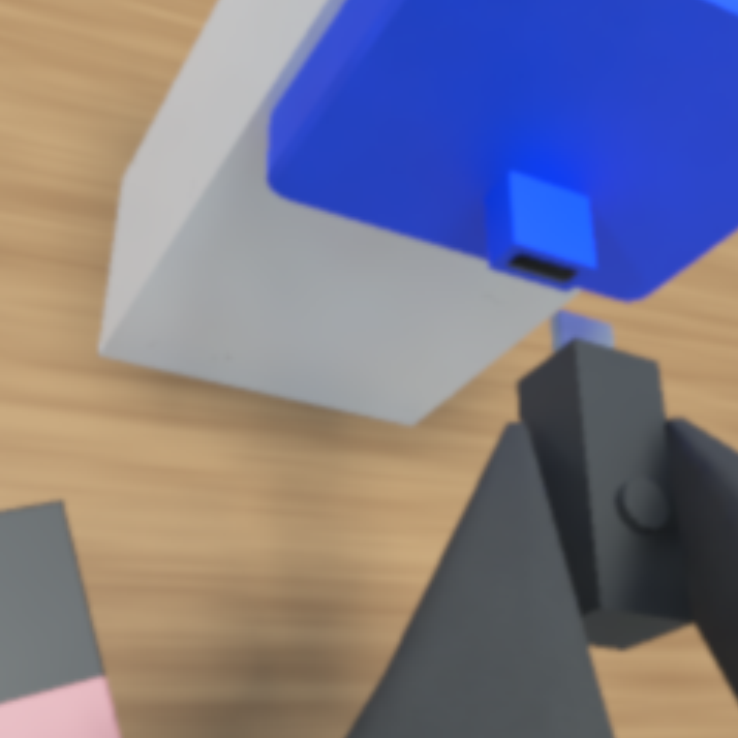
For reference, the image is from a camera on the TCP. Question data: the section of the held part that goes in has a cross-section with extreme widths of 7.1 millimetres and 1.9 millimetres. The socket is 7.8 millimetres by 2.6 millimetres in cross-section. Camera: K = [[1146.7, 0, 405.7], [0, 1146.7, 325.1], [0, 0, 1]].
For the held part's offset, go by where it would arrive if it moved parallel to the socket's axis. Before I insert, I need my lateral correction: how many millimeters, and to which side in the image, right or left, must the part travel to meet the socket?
3.5 mm, left

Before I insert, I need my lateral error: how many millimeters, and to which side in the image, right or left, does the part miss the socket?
3.5 mm, right

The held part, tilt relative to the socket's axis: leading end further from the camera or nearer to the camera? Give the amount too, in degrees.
0 degrees

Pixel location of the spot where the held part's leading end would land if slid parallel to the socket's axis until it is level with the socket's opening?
(575, 272)

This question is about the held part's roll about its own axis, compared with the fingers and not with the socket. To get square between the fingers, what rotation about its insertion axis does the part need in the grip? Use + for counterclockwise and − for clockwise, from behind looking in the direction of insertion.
30°

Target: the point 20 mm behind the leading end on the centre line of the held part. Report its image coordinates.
(599, 497)

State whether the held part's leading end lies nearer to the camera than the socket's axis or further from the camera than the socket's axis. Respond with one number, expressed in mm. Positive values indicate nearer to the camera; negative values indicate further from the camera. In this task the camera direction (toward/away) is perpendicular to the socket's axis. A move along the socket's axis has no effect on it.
-1.4

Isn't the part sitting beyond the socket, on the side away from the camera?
Yes

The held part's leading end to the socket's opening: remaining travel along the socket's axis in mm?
6.2 mm

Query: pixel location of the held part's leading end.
(581, 321)
